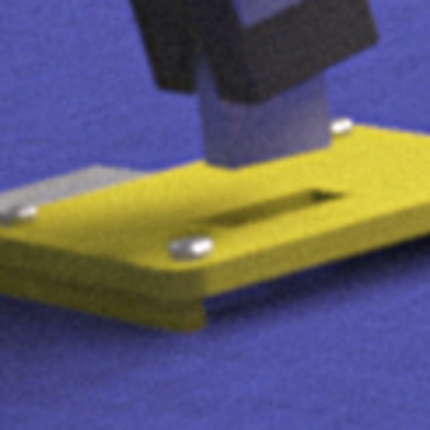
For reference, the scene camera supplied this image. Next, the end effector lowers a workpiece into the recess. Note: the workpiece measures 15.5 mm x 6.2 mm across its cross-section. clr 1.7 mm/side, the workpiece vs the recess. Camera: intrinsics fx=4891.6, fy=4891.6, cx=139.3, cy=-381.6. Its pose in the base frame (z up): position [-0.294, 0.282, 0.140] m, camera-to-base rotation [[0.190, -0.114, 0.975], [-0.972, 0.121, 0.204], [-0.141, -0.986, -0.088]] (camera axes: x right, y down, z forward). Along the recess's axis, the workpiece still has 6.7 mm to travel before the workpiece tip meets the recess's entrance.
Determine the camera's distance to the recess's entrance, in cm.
62.6 cm
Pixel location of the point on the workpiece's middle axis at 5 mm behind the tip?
(265, 118)
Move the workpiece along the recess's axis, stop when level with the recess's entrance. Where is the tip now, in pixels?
(276, 208)
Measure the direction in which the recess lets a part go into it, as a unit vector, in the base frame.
[0.00, 0.00, -1.00]
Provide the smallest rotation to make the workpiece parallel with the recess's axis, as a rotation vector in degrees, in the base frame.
[-1, -1, 0]
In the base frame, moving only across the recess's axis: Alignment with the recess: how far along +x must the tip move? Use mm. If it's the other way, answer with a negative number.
+1
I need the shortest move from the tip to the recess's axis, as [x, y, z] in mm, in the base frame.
[0.6, 0.8, 0.0]
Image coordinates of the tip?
(269, 157)
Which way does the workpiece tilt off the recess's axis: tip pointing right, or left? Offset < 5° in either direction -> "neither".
neither
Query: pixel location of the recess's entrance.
(271, 208)
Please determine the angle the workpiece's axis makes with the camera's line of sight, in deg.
79°
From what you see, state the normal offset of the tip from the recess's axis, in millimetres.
1 mm
